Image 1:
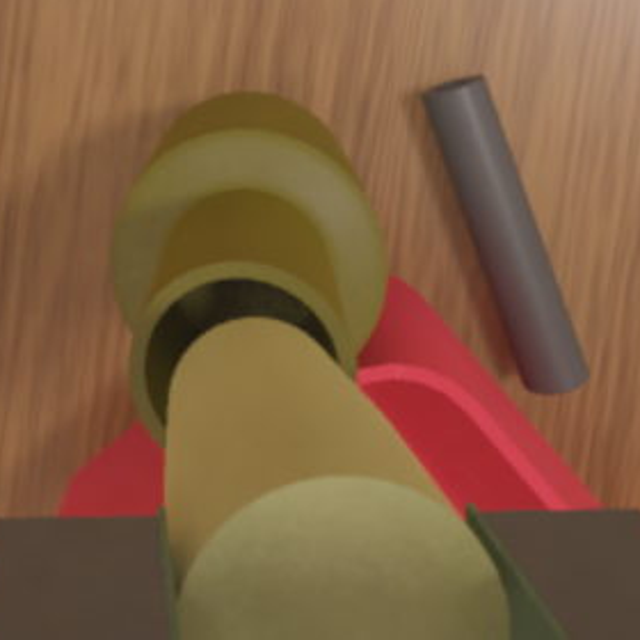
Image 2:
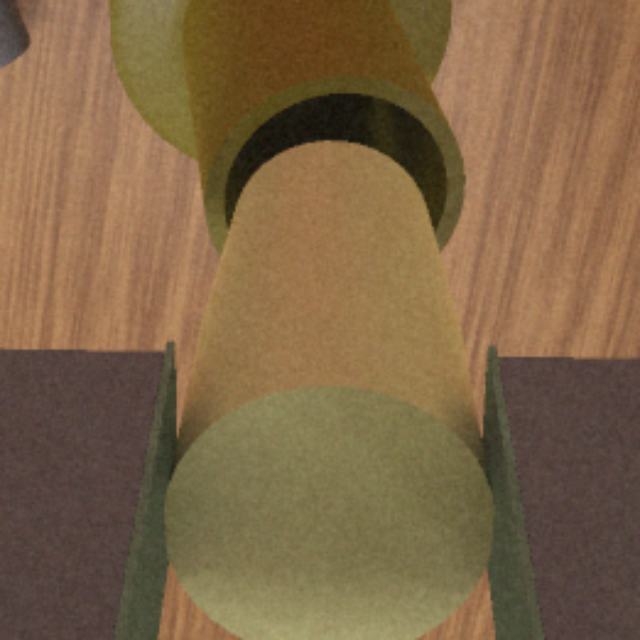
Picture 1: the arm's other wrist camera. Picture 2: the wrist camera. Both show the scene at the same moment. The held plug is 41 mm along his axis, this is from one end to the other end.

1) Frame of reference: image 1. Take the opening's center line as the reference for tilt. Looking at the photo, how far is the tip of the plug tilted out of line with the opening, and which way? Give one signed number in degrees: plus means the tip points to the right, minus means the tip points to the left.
-9°

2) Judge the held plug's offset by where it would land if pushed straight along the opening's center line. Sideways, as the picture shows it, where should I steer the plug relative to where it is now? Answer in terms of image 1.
Further left
